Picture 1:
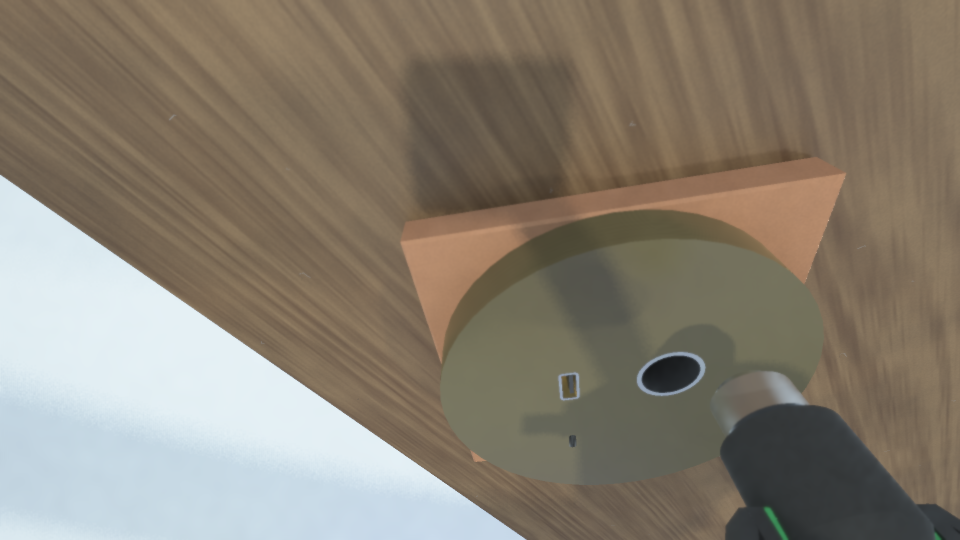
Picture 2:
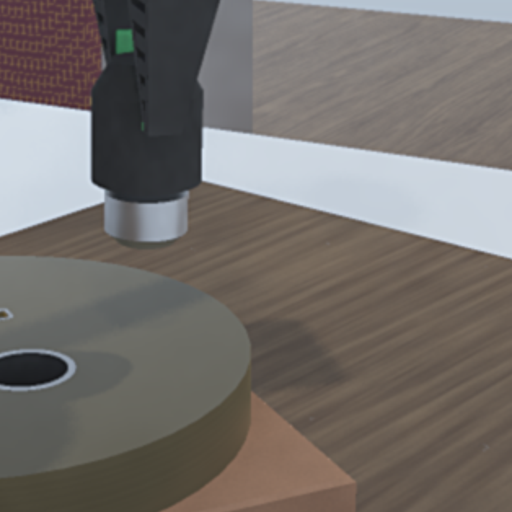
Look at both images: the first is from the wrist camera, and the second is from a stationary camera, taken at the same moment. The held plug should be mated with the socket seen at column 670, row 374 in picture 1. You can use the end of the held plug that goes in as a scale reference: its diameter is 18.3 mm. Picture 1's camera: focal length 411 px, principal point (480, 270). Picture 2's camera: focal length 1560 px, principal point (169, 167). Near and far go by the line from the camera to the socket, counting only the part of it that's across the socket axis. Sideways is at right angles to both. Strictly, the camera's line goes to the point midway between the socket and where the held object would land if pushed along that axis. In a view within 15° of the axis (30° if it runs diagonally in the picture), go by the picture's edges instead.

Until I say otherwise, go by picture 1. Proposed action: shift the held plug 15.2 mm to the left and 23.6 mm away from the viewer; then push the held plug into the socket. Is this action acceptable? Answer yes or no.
Yes. It's already straight, so go ahead.
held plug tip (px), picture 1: (744, 388)
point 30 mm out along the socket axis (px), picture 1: (712, 461)
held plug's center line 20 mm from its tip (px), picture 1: (798, 468)
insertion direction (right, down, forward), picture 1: [-0.01, -0.59, 0.81]
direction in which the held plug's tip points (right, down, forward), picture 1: [-0.01, -0.56, 0.83]
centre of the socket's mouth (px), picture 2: (25, 369)
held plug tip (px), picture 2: (145, 240)
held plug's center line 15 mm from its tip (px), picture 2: (146, 175)
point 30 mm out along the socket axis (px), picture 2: (19, 241)
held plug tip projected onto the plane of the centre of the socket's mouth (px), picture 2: (148, 354)
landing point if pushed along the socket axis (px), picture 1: (694, 312)
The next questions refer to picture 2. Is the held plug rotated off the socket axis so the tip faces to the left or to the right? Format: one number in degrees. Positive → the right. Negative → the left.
-2
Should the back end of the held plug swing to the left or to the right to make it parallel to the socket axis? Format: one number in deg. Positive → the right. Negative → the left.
-2
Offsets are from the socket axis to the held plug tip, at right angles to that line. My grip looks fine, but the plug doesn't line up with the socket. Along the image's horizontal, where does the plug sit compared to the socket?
To the right of it.
